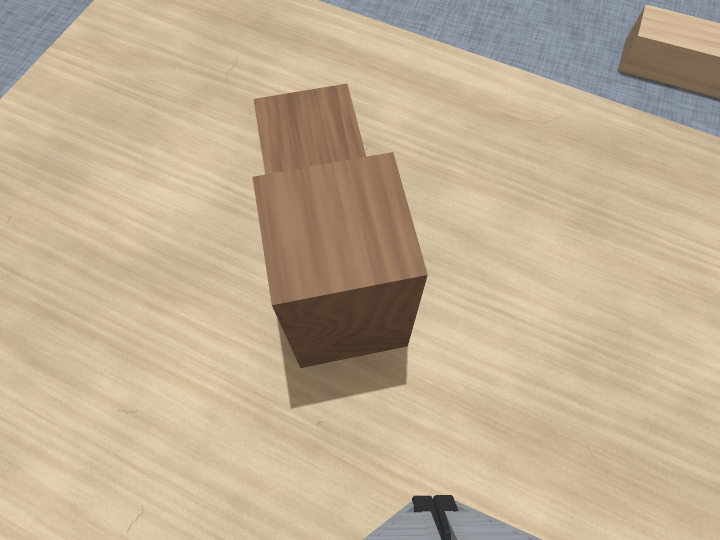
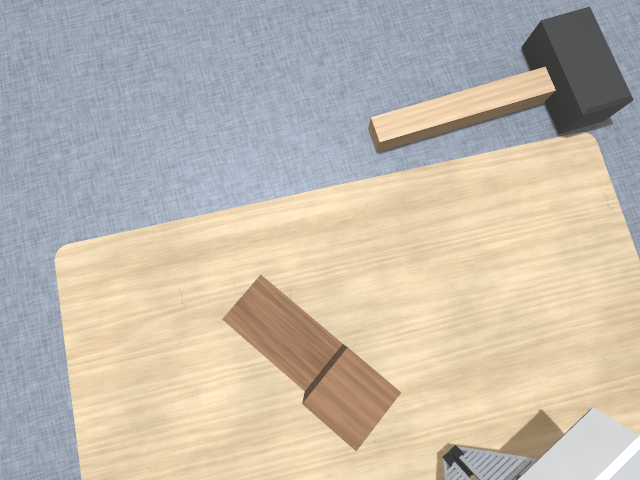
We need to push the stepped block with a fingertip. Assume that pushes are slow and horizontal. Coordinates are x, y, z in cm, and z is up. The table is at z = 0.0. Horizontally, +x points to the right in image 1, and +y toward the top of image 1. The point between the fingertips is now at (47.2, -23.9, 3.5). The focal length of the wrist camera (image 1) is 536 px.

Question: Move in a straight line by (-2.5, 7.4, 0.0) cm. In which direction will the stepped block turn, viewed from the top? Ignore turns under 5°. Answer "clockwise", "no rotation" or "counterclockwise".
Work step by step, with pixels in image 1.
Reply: The push goes from (432, 506) to (350, 278).
In image 1, it goes mostly up.
The center of mass is at (332, 236). Projected to the push's height, it's at (331, 227).
The push's line passes through the center of mass.
Pushing up, through the center of mass, slides it with almost no turn.
Answer: no rotation

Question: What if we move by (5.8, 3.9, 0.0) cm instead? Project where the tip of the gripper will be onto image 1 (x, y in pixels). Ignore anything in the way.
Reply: (603, 375)

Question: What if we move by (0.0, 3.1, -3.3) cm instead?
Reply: (417, 417)

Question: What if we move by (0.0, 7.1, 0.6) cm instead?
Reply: (423, 278)

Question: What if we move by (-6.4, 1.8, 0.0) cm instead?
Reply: (224, 442)

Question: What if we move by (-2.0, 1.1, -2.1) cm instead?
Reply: (365, 471)
